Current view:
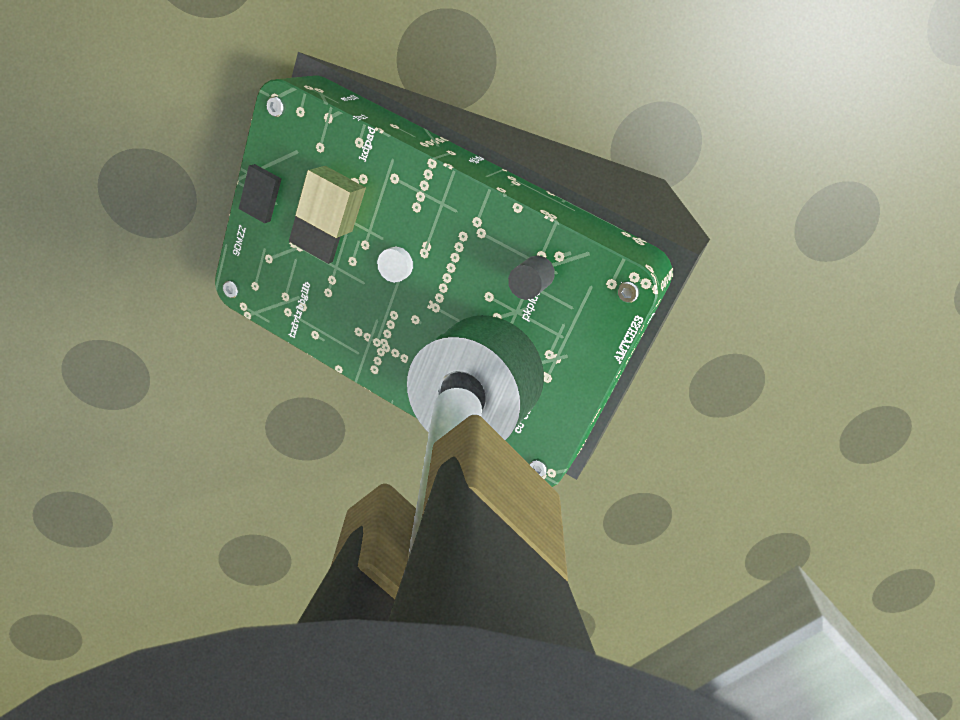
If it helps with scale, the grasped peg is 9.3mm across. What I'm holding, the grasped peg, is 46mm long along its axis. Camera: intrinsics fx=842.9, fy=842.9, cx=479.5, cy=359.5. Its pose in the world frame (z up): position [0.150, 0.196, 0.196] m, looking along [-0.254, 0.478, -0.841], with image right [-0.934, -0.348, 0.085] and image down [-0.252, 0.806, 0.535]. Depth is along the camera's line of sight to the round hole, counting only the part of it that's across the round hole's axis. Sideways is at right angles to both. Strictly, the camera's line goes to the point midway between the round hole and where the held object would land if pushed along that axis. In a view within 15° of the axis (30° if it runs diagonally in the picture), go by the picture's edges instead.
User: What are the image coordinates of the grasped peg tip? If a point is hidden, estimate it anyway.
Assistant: (457, 408)
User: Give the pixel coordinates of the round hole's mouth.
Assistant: (462, 395)
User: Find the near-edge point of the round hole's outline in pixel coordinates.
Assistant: (477, 381)
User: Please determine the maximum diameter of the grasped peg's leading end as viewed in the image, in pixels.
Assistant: 44
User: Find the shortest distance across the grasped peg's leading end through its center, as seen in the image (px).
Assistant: 38
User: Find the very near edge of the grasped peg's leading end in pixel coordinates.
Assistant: (471, 393)
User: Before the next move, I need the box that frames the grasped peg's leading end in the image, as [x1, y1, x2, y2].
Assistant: [435, 389, 479, 427]
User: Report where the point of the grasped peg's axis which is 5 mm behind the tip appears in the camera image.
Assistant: (456, 421)
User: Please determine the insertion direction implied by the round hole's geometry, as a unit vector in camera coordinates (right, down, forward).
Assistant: [0.39, -0.34, 0.86]
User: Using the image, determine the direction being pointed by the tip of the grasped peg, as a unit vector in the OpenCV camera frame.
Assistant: [0.03, -0.42, 0.91]
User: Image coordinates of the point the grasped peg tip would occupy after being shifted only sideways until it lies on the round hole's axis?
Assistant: (453, 403)
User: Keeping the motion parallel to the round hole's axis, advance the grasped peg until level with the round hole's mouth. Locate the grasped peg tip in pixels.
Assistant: (466, 400)
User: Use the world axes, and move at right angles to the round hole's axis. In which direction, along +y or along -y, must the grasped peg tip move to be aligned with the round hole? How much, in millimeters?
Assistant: 0.5 mm -y
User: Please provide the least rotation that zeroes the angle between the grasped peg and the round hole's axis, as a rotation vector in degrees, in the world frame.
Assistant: [-4, 21, 2]
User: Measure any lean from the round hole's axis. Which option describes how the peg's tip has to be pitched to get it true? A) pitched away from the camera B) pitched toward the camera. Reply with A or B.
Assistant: B
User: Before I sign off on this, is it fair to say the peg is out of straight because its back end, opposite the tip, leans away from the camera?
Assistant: No
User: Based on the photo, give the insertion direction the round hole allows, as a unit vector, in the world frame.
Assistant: [-0.49, 0.00, -0.87]
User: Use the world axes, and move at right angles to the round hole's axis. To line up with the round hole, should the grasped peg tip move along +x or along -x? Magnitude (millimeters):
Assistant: 1.0 mm +x
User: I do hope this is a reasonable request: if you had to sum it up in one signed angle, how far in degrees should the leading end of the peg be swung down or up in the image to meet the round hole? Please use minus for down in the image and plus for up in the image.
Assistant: -17.7°
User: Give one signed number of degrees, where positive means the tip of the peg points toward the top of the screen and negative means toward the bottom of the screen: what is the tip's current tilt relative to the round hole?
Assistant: 17.7
